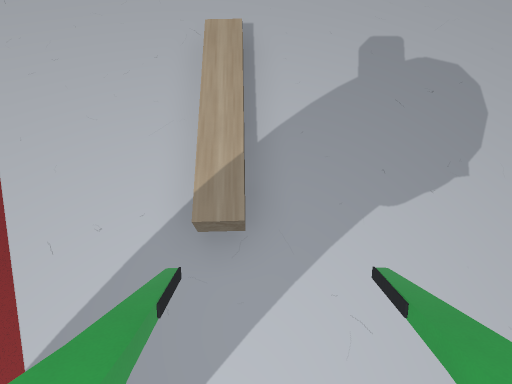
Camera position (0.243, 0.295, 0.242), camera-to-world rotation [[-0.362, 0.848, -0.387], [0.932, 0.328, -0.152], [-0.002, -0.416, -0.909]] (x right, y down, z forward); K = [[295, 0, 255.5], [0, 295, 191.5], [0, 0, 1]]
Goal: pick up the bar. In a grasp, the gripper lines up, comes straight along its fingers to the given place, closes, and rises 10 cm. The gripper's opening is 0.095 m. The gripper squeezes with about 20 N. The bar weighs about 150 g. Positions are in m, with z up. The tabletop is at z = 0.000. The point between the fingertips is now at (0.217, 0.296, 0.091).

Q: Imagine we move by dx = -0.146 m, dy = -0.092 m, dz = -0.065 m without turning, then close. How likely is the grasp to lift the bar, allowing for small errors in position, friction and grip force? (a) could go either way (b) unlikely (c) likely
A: a
